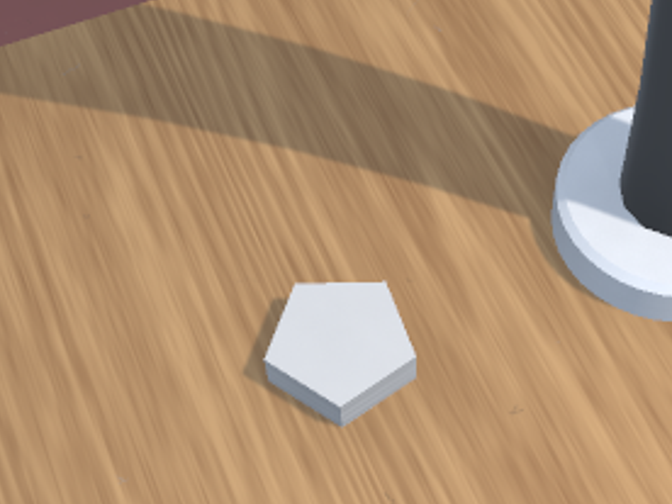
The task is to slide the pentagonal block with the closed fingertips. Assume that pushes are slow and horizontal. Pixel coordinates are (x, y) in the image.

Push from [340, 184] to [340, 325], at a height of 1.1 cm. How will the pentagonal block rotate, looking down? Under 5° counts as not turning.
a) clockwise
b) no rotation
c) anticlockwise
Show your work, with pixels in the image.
In the image, it goes mostly down.
The center of mass is at [341, 347]. Projected to the push's height, it's at [340, 343].
The push's line passes through the center of mass.
Pushing down, through the center of mass, slides it with almost no turn.
Answer: b
